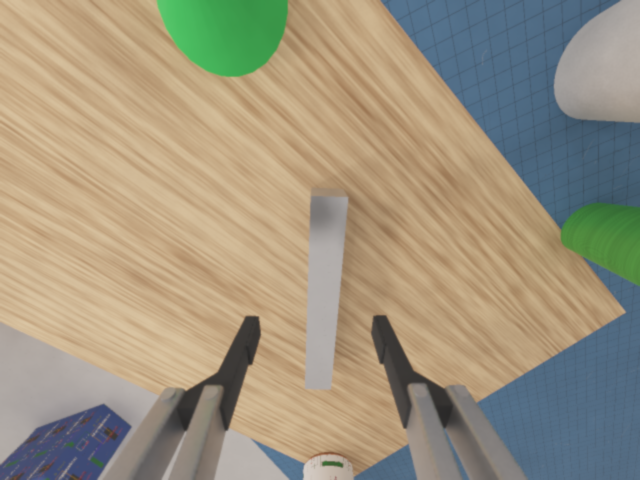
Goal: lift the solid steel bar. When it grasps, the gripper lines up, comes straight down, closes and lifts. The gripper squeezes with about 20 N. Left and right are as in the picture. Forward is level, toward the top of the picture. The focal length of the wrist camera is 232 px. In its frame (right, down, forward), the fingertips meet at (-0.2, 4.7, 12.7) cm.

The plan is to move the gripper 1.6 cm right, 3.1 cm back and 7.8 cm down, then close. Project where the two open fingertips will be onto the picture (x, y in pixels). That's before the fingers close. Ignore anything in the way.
(300, 290) and (367, 290)

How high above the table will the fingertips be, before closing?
0.3 cm

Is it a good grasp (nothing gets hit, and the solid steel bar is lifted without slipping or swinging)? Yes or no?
Yes
